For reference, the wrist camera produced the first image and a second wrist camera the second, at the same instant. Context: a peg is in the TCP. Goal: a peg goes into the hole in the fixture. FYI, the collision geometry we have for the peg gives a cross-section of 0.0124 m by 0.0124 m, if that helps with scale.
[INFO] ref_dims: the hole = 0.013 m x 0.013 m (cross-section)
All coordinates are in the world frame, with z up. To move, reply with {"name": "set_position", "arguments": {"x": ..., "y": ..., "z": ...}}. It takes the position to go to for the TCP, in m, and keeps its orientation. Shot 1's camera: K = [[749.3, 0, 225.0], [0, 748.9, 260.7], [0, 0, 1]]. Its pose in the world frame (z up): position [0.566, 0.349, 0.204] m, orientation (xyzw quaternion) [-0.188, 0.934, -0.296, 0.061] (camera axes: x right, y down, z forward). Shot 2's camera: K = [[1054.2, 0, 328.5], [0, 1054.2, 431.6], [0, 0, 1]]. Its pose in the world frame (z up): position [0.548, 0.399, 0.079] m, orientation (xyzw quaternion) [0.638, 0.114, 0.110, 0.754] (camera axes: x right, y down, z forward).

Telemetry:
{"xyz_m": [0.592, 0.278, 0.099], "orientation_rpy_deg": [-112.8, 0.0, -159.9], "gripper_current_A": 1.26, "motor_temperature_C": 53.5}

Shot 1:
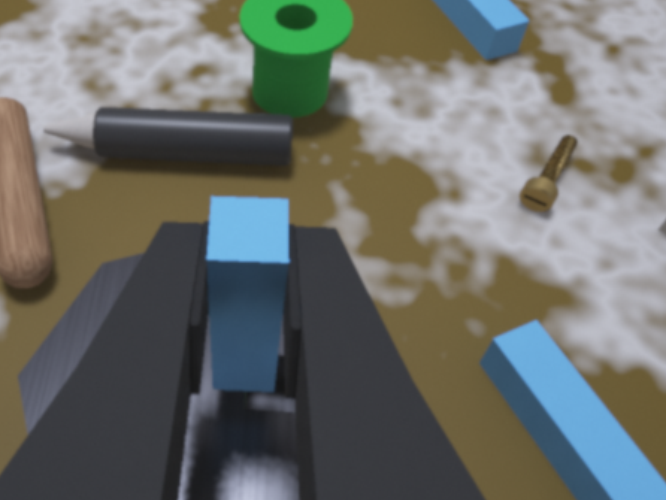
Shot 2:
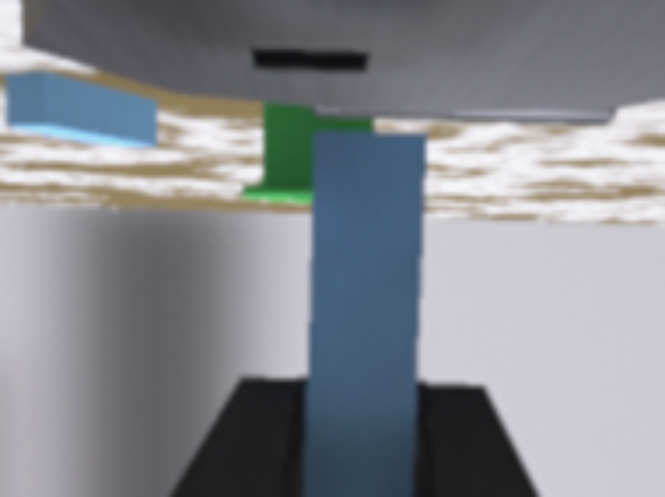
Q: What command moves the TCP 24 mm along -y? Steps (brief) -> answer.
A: Now at [0.592, 0.278, 0.099]
Move by [0.000, -0.024, 0.000]
x: 0.592 + 0.000 = 0.592
y: 0.278 - 0.024 = 0.254
z: 0.099 + 0.000 = 0.099
Answer: {"name": "set_position", "arguments": {"x": 0.592, "y": 0.254, "z": 0.099}}
